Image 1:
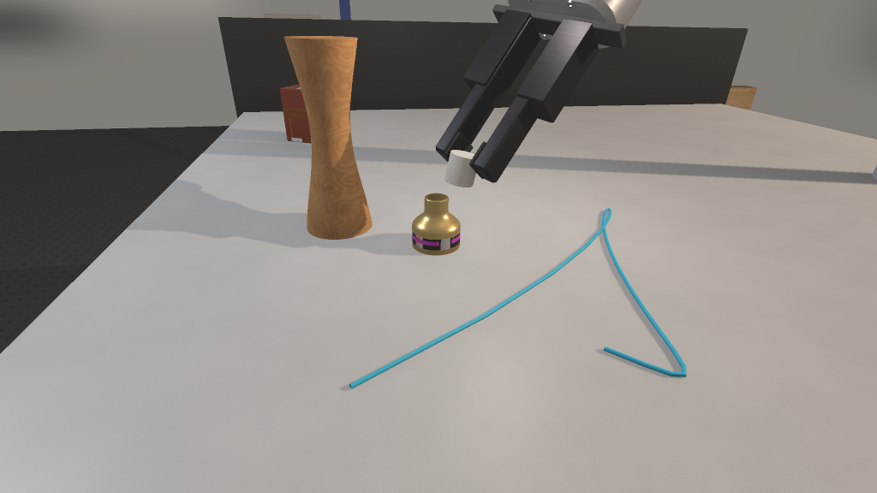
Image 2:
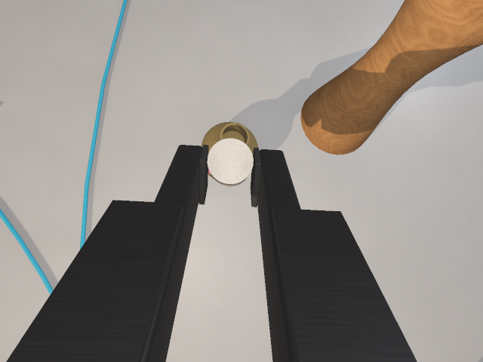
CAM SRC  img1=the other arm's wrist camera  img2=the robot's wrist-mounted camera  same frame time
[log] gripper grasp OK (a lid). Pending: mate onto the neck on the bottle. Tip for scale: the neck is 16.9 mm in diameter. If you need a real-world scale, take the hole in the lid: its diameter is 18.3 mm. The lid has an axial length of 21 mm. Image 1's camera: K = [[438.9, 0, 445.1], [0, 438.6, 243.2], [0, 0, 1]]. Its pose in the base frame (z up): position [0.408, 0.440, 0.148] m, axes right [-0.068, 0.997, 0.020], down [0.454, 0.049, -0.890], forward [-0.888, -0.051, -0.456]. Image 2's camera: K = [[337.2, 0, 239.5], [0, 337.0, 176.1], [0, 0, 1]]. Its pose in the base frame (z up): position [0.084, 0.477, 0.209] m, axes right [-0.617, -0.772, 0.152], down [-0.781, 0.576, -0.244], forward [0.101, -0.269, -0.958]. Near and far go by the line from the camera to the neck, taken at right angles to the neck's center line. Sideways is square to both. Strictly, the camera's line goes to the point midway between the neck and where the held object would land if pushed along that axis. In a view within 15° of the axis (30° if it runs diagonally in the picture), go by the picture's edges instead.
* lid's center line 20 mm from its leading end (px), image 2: [230, 161]
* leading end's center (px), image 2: [230, 166]

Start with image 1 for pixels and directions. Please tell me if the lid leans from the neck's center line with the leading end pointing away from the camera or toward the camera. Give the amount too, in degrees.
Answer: toward, 2.7 degrees

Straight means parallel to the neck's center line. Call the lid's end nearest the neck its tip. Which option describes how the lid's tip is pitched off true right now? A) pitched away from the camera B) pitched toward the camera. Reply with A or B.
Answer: B

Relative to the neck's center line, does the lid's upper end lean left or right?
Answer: right
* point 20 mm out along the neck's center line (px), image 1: [436, 169]
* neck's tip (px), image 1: [436, 197]
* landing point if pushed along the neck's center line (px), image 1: [458, 191]
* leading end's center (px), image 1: [458, 182]
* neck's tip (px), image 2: [235, 136]

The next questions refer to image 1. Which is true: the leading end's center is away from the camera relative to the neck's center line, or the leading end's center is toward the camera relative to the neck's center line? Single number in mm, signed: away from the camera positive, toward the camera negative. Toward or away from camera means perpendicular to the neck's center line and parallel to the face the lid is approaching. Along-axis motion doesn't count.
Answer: 12

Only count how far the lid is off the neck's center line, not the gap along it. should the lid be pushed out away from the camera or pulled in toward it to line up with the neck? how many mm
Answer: pulled in toward the camera, 12 mm

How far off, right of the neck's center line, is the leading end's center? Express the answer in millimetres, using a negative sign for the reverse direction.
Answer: 15

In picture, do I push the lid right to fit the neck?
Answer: No
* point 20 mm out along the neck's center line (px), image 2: [240, 121]
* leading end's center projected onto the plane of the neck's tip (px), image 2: [228, 169]
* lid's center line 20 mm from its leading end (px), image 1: [465, 155]
